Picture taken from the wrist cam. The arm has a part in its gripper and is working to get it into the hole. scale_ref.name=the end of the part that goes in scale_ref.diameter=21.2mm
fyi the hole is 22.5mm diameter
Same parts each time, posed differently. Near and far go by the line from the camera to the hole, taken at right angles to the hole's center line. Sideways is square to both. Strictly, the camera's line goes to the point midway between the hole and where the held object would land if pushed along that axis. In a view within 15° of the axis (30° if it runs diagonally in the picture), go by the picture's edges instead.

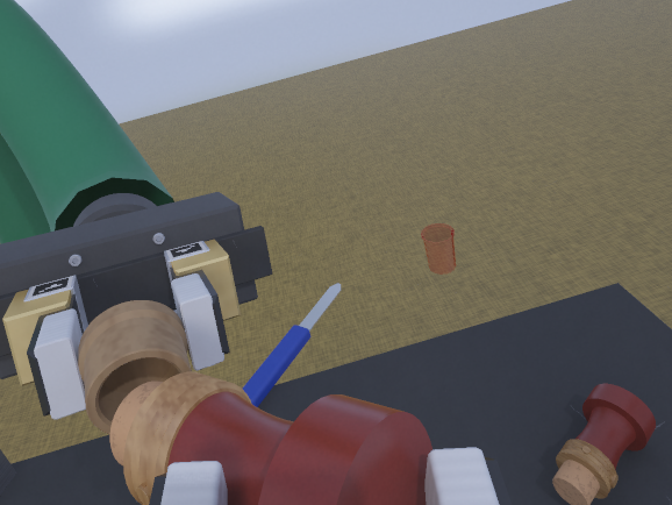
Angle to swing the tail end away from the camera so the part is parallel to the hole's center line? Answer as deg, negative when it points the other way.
16.8

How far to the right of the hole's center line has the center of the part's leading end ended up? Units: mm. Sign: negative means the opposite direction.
-0.5
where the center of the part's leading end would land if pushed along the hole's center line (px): (140, 400)
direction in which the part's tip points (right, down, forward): [-0.77, 0.06, 0.63]
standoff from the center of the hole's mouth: 8.5 mm

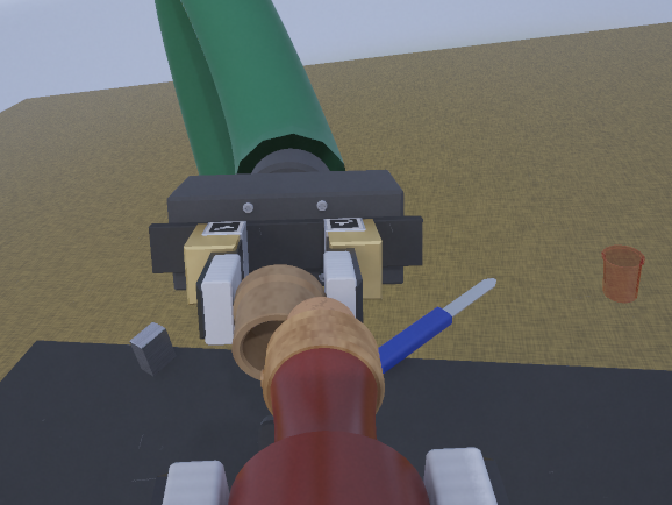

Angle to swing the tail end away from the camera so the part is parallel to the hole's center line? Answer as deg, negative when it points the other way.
7.7

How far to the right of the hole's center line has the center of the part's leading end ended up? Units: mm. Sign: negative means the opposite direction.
13.0
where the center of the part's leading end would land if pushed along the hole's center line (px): (320, 320)
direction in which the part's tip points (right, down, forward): [0.01, -0.30, 0.96]
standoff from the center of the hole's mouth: 2.3 mm

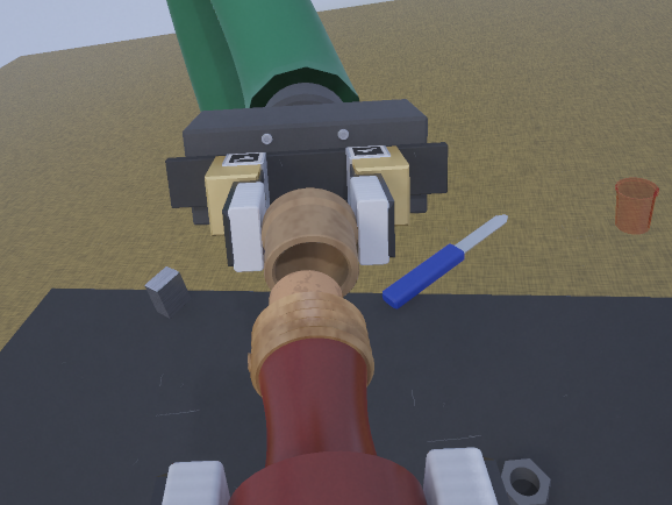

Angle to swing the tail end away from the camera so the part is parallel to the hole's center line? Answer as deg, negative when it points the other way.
1.7

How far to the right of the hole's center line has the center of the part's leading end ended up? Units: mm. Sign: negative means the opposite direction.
-2.1
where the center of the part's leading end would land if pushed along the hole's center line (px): (304, 276)
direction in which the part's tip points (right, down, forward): [-0.06, -0.47, 0.88]
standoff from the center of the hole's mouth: 8.5 mm

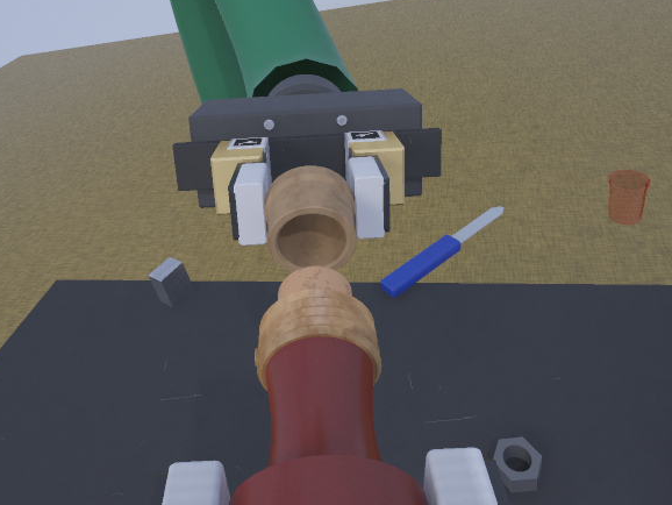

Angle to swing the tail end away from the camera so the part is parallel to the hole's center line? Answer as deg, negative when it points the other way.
0.0

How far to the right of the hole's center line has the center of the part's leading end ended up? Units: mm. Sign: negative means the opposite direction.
0.0
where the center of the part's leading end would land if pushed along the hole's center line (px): (312, 243)
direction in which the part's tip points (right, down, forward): [-0.02, -0.50, 0.87]
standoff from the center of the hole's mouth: 22.1 mm

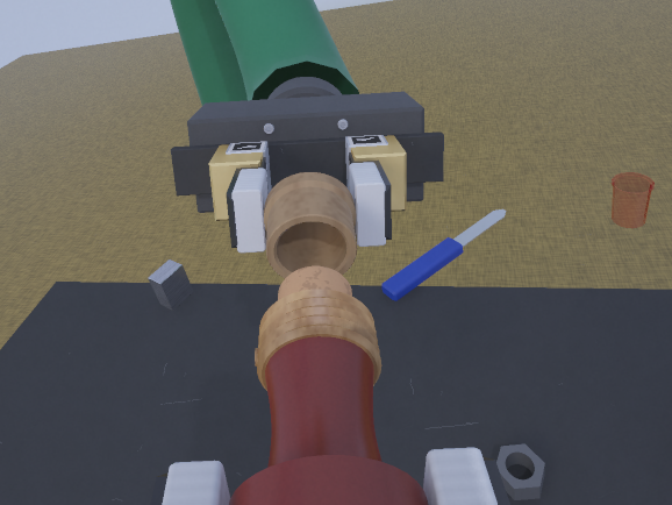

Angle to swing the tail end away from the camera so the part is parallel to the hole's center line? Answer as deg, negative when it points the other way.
0.0

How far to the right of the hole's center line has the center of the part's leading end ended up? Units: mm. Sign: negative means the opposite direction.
0.3
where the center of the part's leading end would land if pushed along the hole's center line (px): (312, 252)
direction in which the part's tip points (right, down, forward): [-0.02, -0.50, 0.87]
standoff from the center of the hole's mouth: 17.8 mm

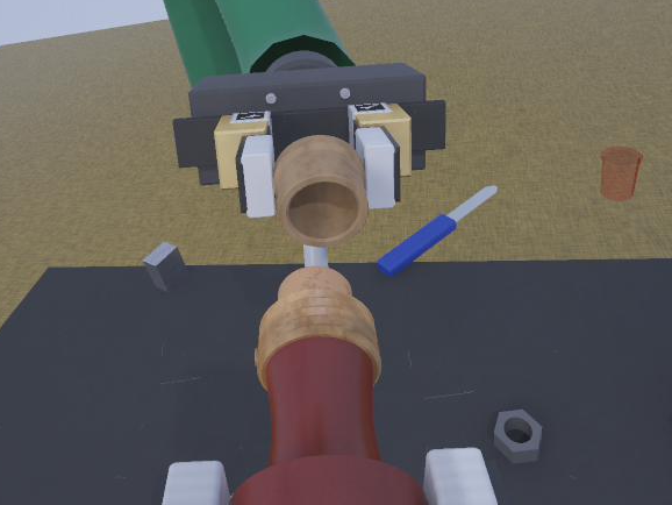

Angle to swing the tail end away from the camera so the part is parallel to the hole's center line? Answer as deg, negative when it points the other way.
1.4

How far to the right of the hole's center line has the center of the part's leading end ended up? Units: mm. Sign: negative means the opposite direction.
-5.5
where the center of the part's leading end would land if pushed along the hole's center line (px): (309, 237)
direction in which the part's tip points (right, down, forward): [-0.02, -0.50, 0.87]
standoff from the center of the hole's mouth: 24.3 mm

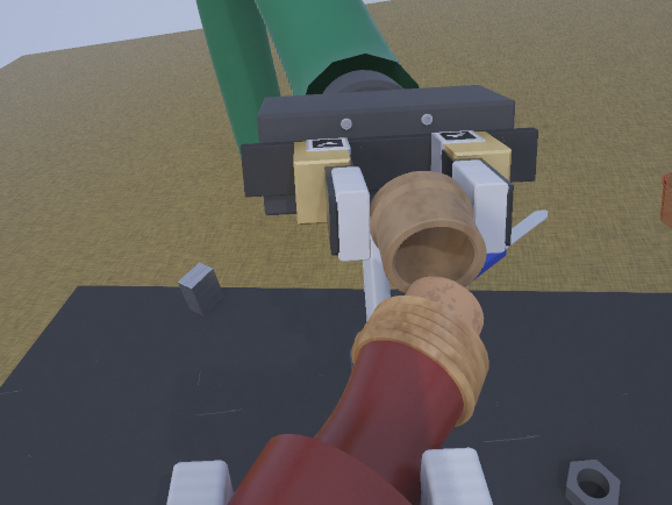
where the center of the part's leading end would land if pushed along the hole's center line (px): (436, 281)
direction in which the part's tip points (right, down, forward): [0.52, -0.46, 0.72]
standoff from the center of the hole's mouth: 9.5 mm

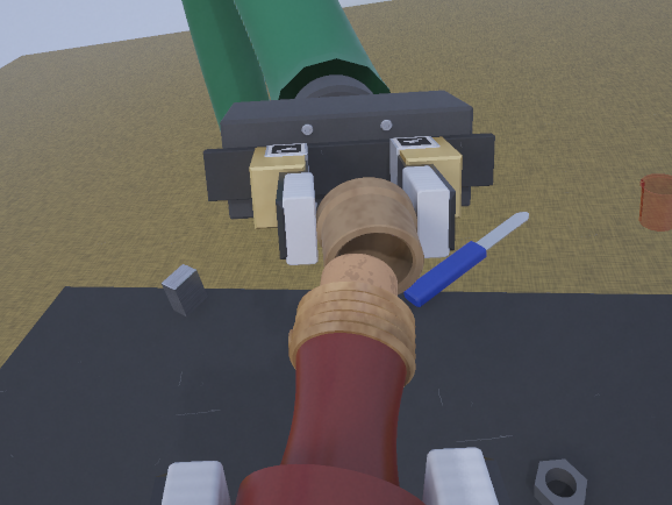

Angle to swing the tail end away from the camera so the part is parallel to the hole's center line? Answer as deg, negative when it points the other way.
-4.3

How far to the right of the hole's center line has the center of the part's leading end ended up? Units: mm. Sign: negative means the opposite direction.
-4.8
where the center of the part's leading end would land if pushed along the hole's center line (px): (357, 266)
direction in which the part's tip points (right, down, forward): [0.17, -0.59, 0.79]
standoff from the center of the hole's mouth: 4.9 mm
